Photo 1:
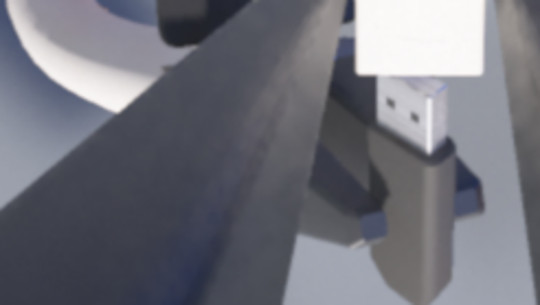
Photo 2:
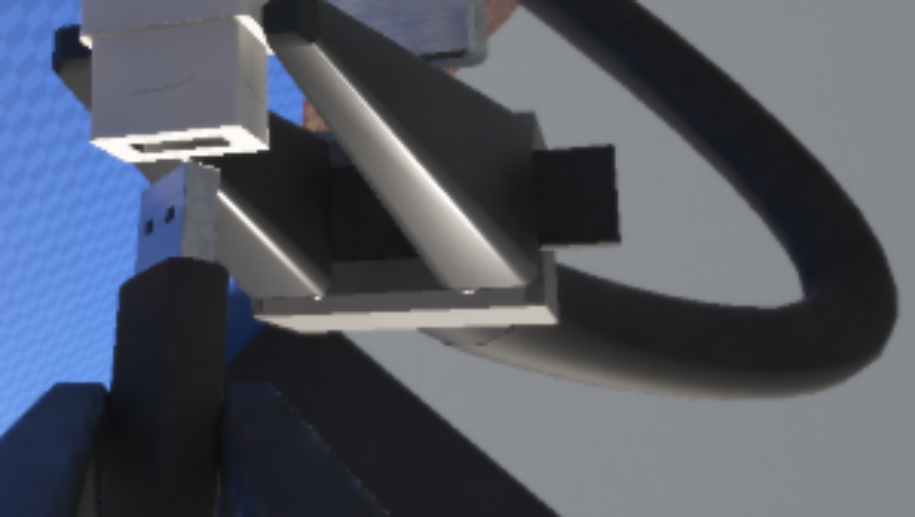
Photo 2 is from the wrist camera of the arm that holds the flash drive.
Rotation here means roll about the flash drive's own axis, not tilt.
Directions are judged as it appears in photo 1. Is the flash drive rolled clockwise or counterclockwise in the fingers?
counterclockwise
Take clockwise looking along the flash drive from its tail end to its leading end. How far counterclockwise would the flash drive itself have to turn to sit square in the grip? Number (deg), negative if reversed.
28.1
